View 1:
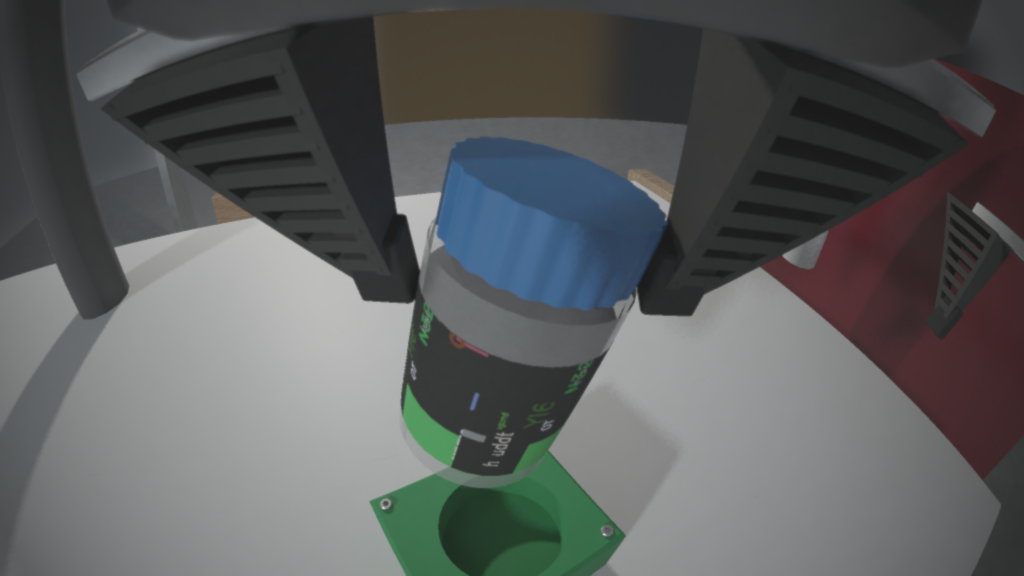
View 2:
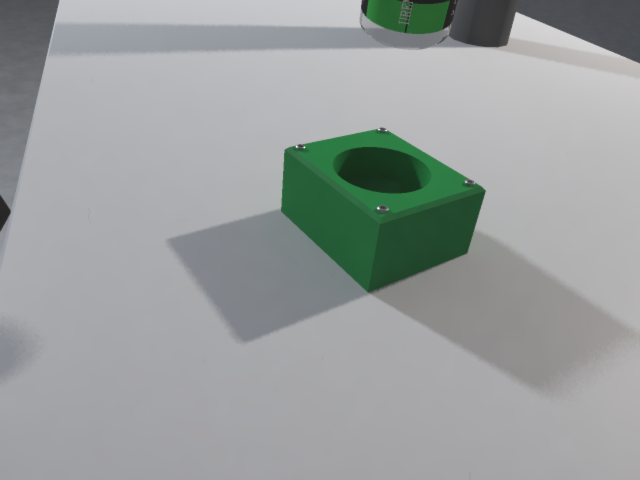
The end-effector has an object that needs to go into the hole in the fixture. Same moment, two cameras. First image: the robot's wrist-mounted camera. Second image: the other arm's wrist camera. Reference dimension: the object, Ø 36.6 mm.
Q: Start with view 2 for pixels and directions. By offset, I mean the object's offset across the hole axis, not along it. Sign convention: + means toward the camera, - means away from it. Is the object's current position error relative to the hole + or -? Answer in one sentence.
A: The error is -.
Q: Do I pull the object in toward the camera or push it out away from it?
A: Pull it in toward the camera, 8.0 mm.
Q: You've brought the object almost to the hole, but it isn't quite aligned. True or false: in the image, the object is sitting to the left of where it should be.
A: True
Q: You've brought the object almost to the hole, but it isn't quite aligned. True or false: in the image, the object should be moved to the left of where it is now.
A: False
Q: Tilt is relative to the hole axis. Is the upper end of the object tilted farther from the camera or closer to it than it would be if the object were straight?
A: closer
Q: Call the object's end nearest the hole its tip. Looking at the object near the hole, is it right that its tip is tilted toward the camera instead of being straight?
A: No
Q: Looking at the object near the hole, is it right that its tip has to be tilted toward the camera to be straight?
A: Yes
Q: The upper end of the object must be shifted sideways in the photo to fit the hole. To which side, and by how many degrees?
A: Left, 2°
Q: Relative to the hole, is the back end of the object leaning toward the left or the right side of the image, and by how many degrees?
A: Toward the right side, 2 degrees
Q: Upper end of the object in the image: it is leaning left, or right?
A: right
